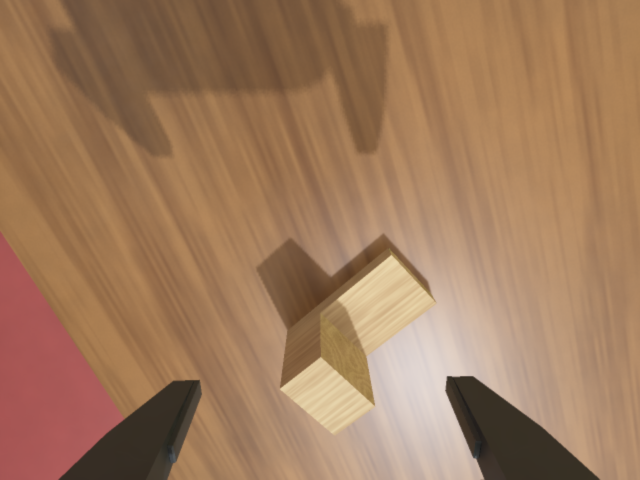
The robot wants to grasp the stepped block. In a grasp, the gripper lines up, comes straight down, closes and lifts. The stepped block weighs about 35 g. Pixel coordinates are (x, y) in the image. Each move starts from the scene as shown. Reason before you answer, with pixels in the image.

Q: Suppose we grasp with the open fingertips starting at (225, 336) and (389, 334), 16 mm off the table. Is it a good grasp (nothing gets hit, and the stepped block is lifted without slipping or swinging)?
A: Way in: clear.
The fingers overlap it by 30 mm from their tips.
They meet a corner or a slope.
That's too steep for friction to hold.
Answer: No

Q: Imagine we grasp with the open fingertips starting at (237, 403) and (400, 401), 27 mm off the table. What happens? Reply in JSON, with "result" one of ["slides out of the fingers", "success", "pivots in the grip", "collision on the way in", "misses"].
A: Way in: clear.
The fingers overlap it by 20 mm from their tips.
They meet a corner or a slope.
That's too steep for friction to hold.
Answer: {"result": "slides out of the fingers"}
